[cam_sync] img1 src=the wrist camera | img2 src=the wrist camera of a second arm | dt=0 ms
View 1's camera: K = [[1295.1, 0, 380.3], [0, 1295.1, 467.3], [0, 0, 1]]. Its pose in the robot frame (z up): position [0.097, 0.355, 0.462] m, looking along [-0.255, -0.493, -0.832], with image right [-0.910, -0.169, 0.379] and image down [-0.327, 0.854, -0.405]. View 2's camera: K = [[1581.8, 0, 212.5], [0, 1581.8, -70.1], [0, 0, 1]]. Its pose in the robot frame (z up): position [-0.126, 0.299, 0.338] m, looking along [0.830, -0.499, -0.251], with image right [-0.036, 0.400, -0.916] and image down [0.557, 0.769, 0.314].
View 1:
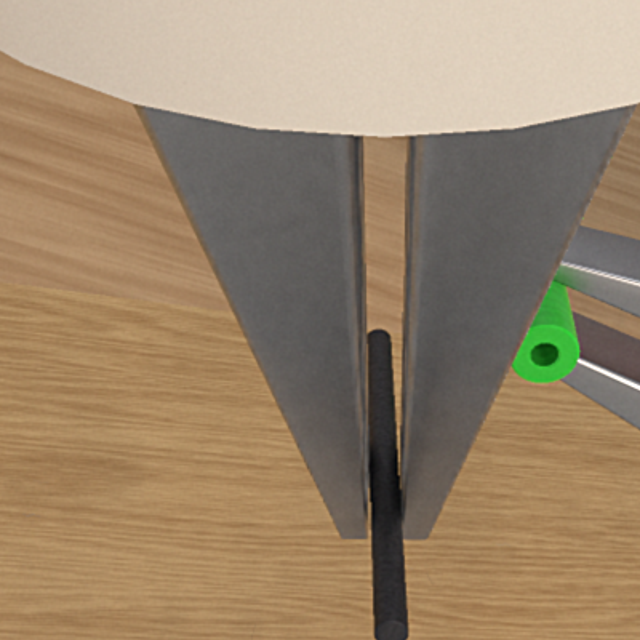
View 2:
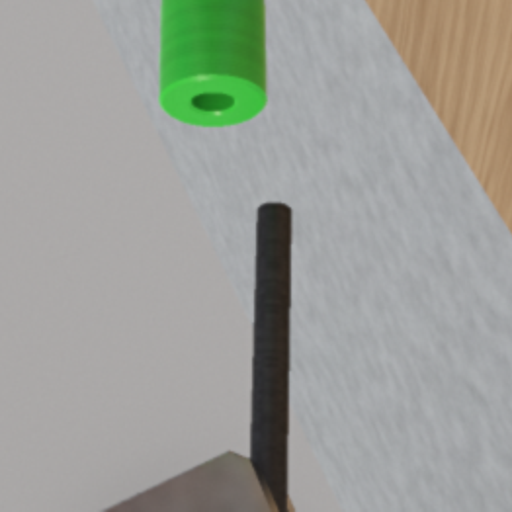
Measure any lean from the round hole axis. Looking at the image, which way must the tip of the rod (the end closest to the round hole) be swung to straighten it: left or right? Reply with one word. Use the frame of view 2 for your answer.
left
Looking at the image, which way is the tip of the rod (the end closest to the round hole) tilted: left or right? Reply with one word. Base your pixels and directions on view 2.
right
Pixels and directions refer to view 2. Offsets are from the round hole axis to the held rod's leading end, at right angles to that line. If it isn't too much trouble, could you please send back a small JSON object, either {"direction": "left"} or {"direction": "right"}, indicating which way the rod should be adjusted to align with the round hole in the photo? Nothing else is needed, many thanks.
{"direction": "left"}
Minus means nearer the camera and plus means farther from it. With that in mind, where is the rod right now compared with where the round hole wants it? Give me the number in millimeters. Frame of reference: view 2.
+26.8 mm
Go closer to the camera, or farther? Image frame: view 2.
Closer.
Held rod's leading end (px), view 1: (378, 339)
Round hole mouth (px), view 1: (544, 355)
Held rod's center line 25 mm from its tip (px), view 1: (382, 425)
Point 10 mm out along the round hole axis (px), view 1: (550, 390)
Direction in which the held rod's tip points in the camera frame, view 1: [-0.02, -0.59, 0.81]
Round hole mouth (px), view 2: (213, 104)
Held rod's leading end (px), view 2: (274, 208)
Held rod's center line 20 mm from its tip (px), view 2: (270, 370)
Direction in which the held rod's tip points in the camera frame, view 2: [0.04, -0.82, 0.57]
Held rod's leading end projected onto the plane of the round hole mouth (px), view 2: (274, 206)
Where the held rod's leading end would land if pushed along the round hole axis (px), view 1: (378, 338)
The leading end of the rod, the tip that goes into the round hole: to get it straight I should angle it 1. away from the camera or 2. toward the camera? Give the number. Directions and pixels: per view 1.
2
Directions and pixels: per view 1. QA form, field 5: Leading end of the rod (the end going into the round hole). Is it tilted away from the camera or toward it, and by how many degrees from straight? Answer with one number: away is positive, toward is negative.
2°
